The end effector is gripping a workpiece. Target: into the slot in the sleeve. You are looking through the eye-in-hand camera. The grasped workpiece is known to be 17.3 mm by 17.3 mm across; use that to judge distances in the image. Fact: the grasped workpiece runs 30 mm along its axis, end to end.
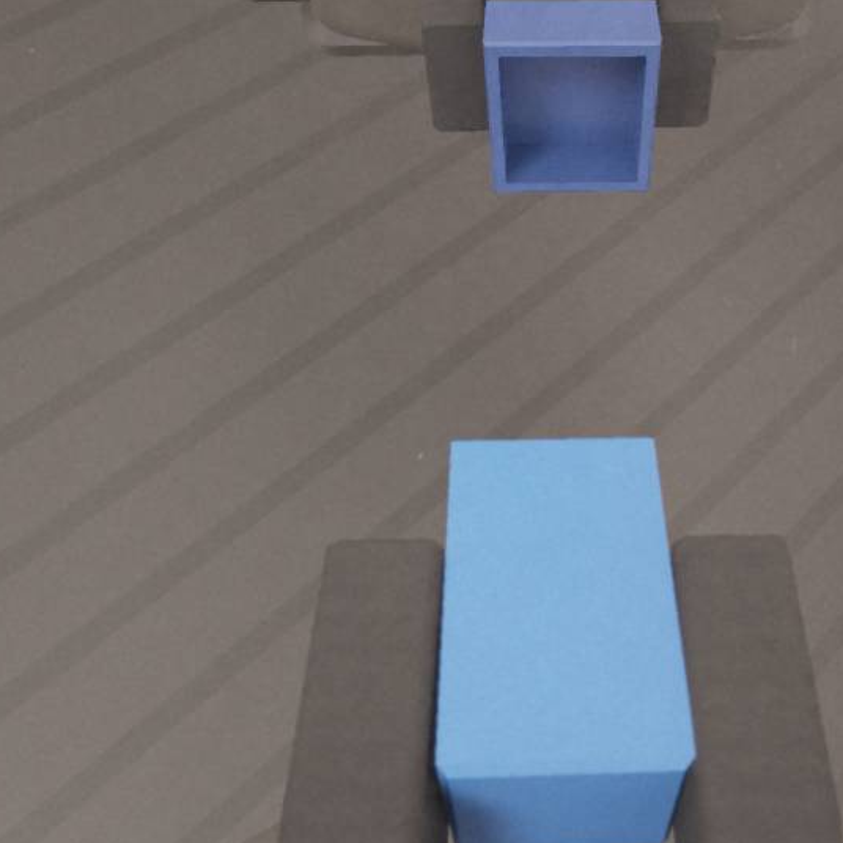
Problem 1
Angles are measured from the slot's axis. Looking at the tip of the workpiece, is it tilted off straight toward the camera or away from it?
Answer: Away

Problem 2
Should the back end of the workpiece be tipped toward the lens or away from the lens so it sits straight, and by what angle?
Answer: Away from the lens, 2°

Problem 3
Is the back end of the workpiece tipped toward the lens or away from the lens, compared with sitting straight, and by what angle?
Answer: Toward the lens, 2°

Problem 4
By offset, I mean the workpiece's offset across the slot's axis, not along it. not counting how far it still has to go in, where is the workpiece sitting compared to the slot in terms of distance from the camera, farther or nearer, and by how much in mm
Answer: nearer, 1.4 mm

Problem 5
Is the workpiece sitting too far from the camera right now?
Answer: No

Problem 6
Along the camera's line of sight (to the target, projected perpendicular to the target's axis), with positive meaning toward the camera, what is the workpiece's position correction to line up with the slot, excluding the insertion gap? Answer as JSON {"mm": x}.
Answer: {"mm": -1.4}

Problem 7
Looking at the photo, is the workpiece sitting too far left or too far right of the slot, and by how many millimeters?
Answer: Too far left, 3.1 mm
